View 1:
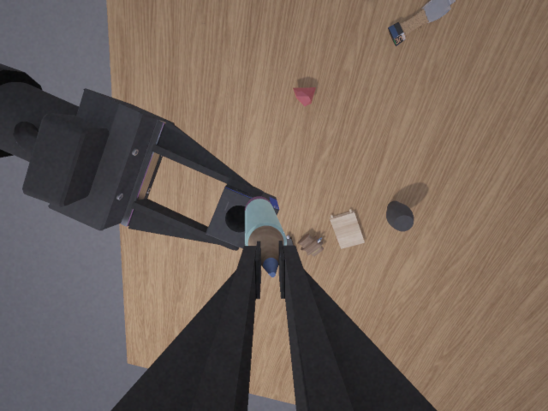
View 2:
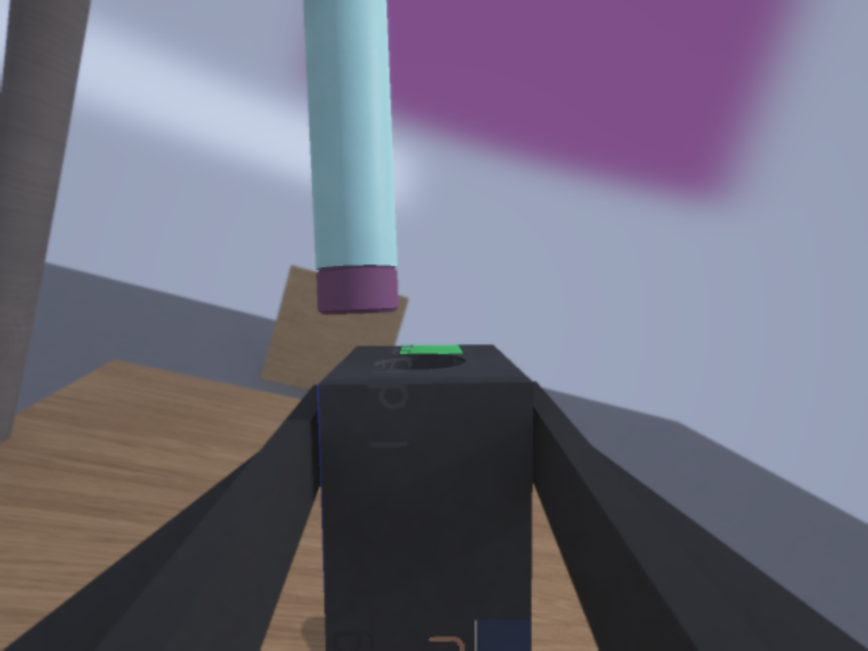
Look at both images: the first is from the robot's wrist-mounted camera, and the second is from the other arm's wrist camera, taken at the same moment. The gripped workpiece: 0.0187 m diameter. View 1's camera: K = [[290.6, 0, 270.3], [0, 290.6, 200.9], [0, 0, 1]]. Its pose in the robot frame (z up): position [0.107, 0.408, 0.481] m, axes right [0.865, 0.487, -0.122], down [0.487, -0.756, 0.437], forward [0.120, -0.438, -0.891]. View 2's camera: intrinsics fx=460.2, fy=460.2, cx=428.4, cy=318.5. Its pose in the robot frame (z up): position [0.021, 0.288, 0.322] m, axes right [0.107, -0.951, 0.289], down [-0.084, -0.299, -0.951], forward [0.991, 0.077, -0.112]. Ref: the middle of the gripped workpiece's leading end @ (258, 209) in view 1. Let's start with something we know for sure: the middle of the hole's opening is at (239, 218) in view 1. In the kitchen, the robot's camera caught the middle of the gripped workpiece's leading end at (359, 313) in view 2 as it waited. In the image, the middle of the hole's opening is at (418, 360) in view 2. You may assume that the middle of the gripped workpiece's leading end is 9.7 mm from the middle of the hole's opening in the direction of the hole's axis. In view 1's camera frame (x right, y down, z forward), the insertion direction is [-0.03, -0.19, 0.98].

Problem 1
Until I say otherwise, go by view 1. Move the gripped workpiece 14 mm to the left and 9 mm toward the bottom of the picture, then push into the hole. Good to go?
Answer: Not yet. Swing the gripped workpiece's back end 3° to the left, pivoting on its leading end. Then make that move, and guide it straight in.
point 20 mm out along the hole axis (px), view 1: (236, 226)
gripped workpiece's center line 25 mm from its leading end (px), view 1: (260, 218)
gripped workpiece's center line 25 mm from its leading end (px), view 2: (354, 205)
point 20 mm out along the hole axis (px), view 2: (417, 266)
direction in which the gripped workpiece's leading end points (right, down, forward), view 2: [0.04, 1.00, 0.04]
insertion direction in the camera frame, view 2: [0.01, 1.00, 0.08]
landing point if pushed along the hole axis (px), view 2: (360, 354)
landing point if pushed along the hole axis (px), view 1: (259, 206)
